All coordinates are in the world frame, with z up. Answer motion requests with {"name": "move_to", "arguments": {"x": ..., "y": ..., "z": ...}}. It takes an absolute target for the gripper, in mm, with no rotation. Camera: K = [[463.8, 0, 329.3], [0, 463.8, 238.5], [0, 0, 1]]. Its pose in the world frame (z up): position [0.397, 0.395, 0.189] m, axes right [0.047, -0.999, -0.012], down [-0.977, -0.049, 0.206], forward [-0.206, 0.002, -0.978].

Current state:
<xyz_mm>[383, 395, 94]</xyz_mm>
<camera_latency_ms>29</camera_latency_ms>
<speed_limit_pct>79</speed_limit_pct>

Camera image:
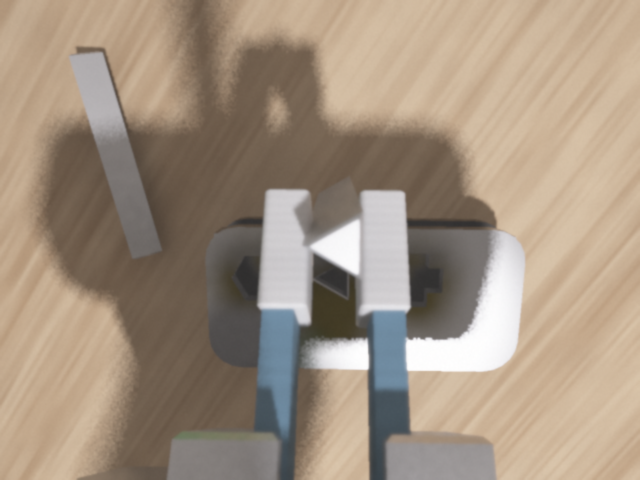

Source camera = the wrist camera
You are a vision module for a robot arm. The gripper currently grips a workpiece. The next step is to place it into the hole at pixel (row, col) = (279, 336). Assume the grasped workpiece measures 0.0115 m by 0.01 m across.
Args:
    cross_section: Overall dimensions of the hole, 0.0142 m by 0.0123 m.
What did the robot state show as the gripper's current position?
[383, 395, 94]
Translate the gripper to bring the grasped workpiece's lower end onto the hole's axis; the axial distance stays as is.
{"name": "move_to", "arguments": {"x": 350, "y": 394, "z": 94}}
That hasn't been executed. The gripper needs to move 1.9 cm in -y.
{"name": "move_to", "arguments": {"x": 383, "y": 376, "z": 94}}
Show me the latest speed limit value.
79%
